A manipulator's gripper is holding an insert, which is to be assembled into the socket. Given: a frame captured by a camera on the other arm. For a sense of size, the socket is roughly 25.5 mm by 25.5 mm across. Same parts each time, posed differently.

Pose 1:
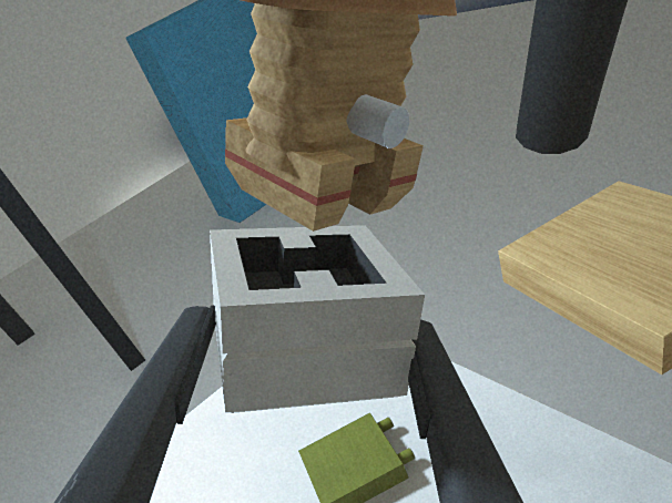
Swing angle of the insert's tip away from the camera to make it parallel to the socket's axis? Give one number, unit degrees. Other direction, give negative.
-5

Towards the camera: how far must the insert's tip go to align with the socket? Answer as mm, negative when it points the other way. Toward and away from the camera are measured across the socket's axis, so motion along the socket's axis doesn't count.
-6.4

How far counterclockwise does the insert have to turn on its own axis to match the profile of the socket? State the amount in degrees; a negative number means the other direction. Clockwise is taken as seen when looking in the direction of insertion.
-30

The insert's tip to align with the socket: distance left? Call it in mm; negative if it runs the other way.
1.5

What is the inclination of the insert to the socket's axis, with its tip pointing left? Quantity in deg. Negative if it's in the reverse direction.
4
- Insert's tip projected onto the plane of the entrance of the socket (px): (312, 272)
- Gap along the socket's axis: 14.1 mm

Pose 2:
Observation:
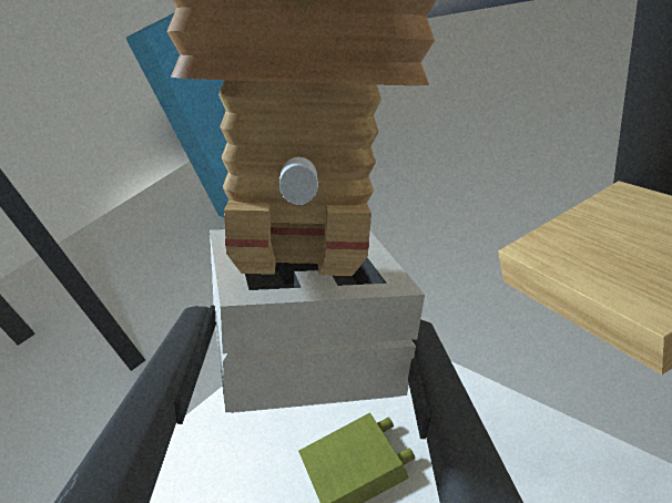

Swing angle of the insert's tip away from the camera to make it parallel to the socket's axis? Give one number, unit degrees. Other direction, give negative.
3

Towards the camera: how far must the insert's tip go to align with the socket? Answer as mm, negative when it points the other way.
-7.0

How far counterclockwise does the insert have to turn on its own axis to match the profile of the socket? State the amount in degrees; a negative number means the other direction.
11

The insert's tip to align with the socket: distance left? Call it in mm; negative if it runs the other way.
-1.7

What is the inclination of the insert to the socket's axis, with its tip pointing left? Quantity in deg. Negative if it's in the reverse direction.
-1
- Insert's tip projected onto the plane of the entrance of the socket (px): (296, 273)
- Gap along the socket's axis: 3.5 mm

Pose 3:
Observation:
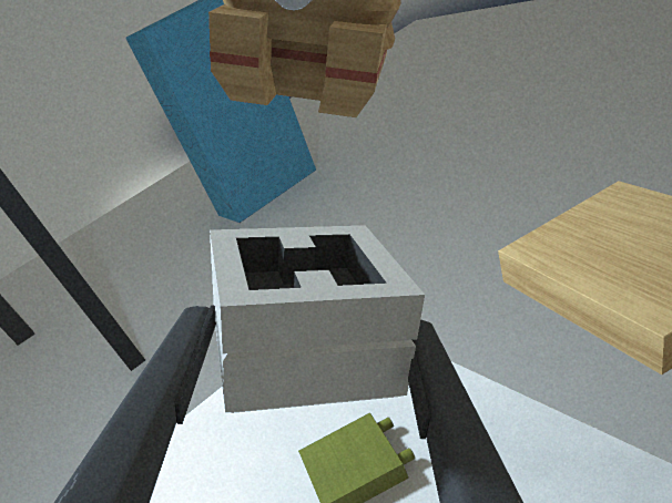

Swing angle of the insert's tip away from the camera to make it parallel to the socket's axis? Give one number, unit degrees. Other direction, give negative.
-9

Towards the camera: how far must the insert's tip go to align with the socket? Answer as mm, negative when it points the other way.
-6.3

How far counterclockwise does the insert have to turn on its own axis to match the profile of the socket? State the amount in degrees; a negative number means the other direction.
22

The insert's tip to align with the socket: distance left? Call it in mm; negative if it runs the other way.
-1.3

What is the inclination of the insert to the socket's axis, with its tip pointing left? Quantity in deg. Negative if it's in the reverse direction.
2
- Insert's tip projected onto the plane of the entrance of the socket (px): (298, 271)
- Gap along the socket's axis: 31.3 mm

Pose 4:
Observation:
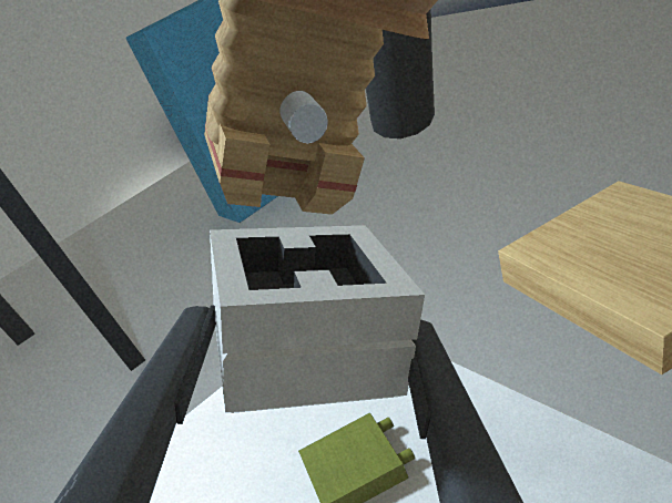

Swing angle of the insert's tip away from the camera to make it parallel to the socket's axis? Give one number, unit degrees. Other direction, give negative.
-5

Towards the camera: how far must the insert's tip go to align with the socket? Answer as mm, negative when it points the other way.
0.0

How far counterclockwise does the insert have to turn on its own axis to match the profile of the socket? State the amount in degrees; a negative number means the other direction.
-4

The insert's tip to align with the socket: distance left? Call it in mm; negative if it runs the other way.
-7.0

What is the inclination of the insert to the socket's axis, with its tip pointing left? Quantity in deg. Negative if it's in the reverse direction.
10
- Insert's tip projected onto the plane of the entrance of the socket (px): (270, 257)
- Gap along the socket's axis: 14.1 mm

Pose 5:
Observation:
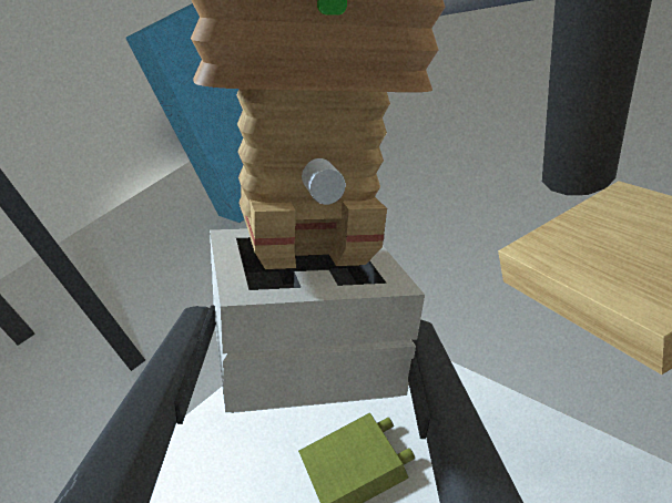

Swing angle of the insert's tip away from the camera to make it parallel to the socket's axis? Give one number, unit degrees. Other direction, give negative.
0

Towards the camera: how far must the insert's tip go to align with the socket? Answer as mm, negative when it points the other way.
0.0

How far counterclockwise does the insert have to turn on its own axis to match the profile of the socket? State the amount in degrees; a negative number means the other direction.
0

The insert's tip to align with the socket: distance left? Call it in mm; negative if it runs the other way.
0.0

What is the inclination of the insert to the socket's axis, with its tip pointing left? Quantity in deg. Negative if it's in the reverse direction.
0
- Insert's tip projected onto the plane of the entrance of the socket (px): (305, 258)
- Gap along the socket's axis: 2.4 mm

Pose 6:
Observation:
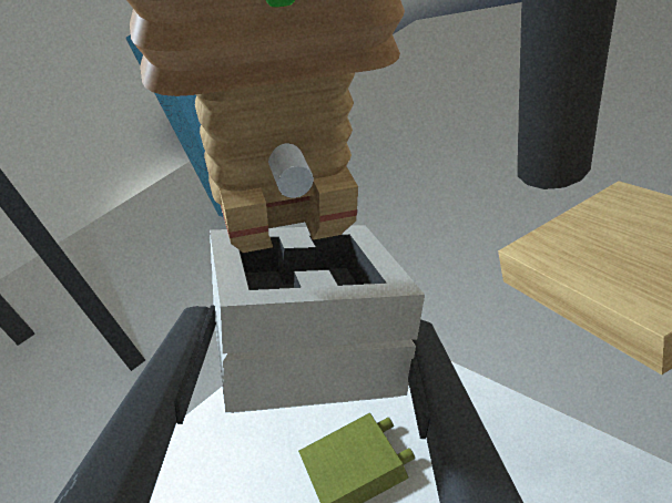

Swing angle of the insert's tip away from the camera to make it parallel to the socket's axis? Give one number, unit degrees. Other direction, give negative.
-18

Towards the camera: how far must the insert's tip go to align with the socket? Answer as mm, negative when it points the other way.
3.3

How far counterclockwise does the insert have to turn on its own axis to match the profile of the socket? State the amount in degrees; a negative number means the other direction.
-3

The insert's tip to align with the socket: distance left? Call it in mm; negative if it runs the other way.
-5.0

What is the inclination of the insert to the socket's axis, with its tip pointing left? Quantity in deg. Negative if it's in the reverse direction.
-4
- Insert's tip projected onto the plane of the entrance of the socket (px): (280, 251)
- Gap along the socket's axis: 7.8 mm

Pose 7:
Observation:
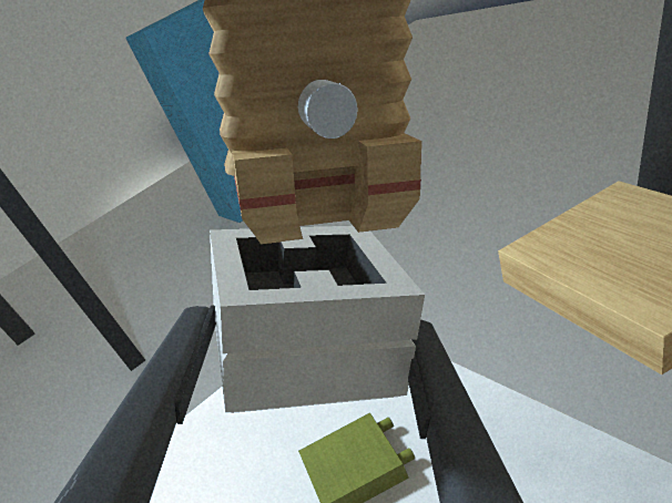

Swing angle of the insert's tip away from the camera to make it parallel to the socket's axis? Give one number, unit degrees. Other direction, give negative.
2

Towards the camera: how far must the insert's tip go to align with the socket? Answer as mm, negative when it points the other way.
-21.4

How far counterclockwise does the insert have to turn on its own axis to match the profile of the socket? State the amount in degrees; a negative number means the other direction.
2

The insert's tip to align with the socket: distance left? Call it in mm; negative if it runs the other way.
1.8

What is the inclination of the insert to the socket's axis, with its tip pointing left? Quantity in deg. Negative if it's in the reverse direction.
-6
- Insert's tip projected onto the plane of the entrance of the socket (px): (313, 310)
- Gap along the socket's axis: 16.0 mm

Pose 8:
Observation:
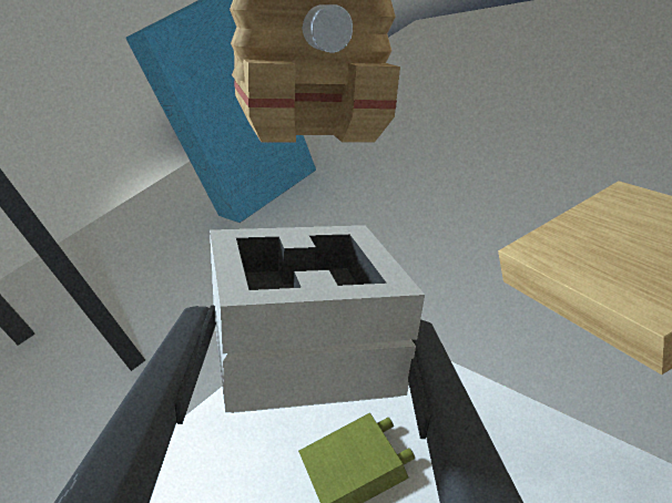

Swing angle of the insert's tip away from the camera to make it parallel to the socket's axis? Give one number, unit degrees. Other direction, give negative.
0

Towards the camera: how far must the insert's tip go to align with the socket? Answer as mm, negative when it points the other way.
-0.2

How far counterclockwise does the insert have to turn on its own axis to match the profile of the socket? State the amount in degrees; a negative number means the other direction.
0

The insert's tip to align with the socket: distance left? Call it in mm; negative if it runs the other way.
-0.7

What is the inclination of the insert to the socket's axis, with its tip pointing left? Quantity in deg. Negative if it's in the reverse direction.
0
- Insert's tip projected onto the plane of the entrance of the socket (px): (302, 258)
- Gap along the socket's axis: 24.2 mm
